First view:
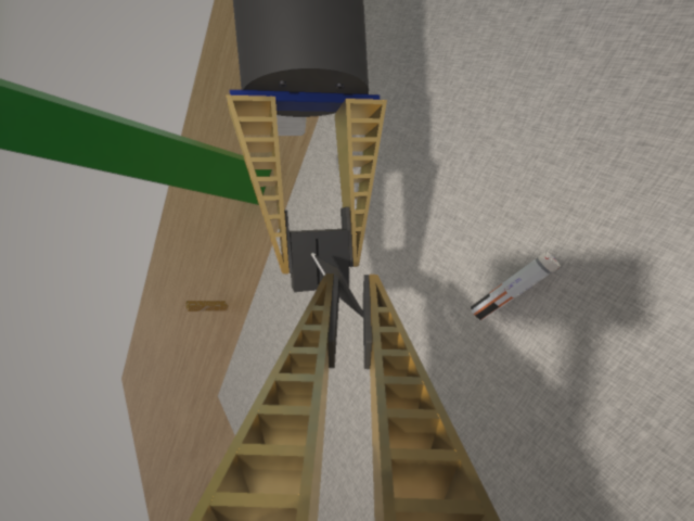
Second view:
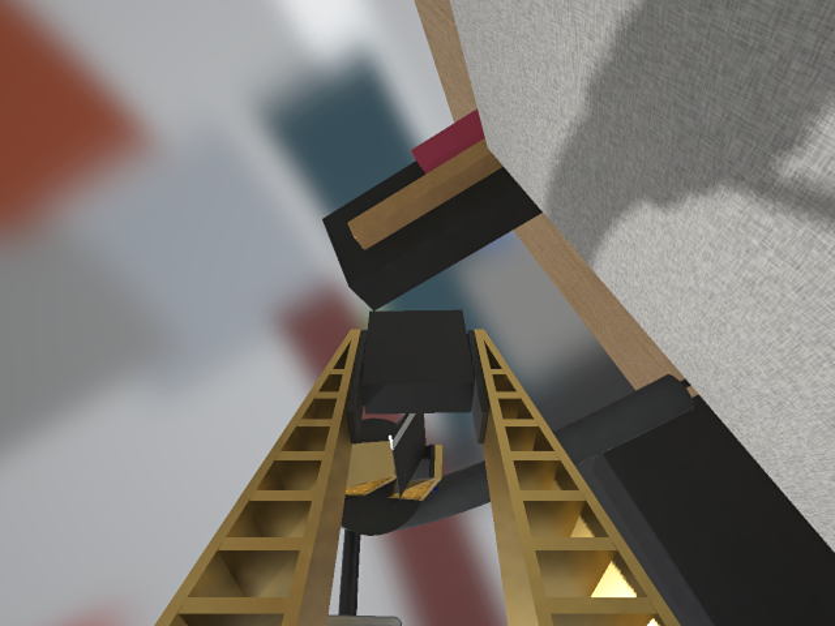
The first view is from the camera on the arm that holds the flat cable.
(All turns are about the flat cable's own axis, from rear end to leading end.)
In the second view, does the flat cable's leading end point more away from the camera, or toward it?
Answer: toward
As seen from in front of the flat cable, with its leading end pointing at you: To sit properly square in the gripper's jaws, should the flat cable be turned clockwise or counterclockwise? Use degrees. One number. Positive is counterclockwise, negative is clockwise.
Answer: 31
